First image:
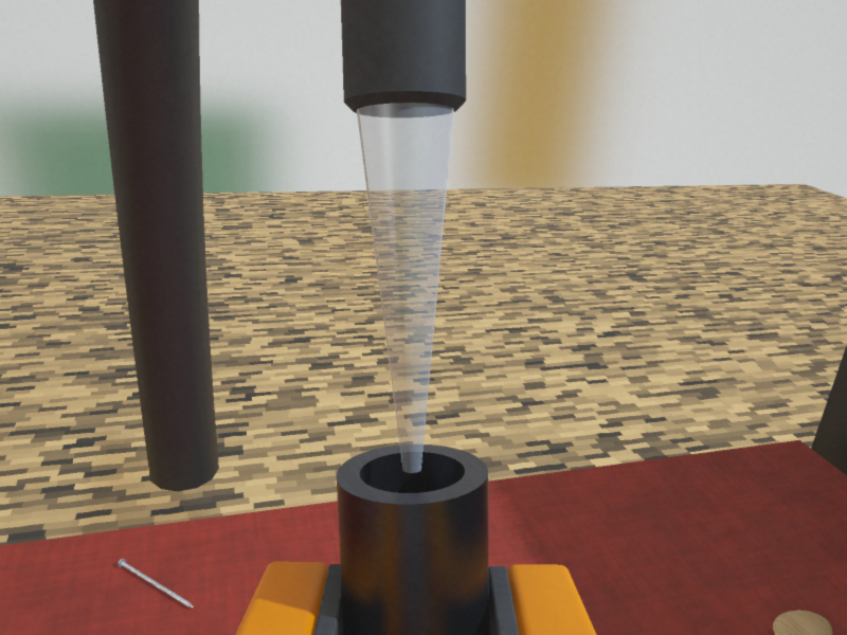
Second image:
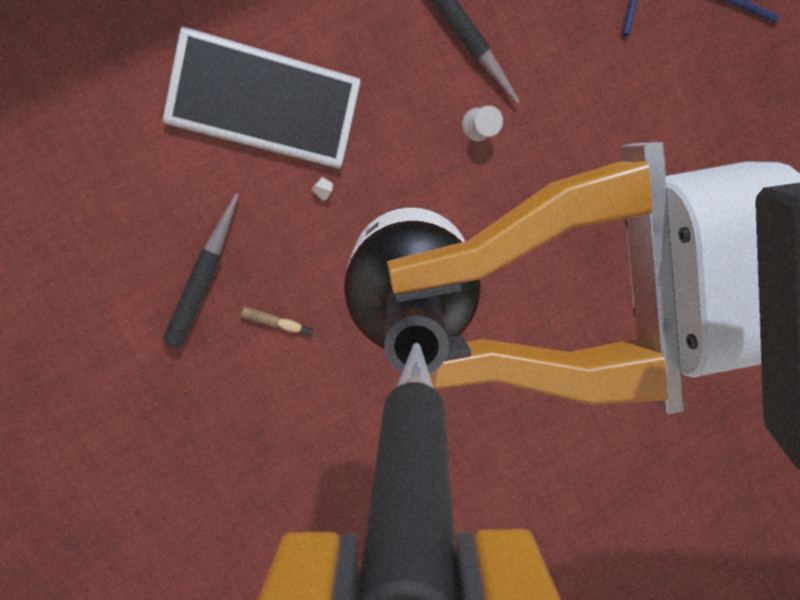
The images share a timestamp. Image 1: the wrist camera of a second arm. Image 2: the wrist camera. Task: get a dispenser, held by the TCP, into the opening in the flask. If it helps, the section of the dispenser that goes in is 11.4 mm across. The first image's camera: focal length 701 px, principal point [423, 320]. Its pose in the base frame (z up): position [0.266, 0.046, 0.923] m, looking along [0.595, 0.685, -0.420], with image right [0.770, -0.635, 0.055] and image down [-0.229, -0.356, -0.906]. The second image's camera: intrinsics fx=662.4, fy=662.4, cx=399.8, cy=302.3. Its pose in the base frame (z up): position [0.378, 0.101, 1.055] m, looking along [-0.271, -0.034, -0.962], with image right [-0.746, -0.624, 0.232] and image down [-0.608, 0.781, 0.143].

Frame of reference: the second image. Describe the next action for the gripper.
It's lined up and straight, so push it straight in.
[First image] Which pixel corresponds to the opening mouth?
[412, 471]
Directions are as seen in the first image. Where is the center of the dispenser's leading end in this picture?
[412, 469]
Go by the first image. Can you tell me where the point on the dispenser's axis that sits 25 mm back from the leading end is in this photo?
[408, 272]
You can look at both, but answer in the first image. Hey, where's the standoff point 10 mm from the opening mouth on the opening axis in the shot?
[410, 394]
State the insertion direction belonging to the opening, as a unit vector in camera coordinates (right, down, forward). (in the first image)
[0.02, 0.98, 0.18]
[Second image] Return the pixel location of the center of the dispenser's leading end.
[416, 346]
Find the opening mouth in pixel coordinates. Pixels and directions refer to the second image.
[416, 346]
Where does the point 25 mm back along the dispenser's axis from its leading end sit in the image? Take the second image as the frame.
[415, 378]
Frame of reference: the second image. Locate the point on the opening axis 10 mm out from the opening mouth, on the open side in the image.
[417, 358]
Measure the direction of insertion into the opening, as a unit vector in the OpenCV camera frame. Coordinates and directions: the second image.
[0.00, -0.26, 0.96]
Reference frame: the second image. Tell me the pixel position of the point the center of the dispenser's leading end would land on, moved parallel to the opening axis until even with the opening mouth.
[416, 346]
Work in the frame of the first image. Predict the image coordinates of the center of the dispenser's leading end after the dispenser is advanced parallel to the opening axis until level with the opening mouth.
[412, 471]
